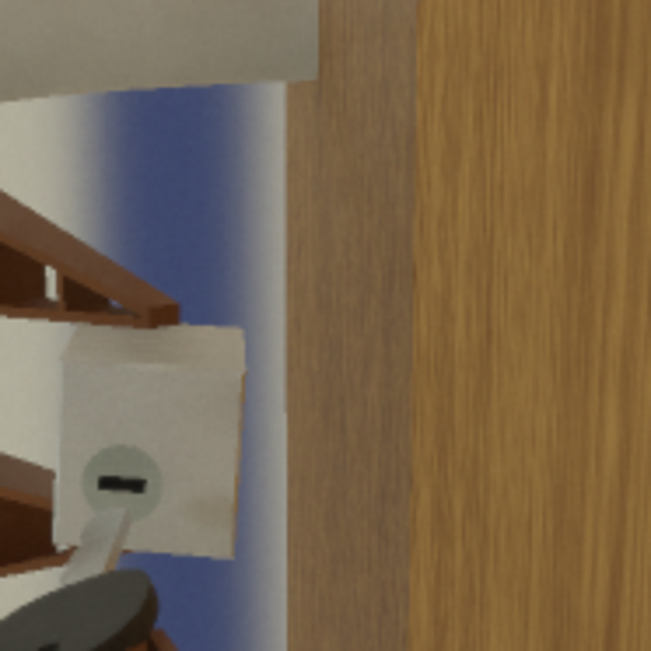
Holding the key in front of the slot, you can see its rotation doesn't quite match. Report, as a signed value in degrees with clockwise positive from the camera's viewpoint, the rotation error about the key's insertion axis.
-27 degrees
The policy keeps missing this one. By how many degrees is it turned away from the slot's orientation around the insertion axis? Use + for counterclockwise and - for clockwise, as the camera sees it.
27°
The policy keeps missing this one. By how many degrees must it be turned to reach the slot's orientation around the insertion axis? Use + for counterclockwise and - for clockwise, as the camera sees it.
-27°
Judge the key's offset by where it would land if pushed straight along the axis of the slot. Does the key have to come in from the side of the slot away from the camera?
No
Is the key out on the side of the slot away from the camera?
No
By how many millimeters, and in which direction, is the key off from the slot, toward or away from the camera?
1.0 mm toward the camera
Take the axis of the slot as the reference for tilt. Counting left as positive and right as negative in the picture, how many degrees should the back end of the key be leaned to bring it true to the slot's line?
-3°
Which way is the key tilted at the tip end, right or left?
Right
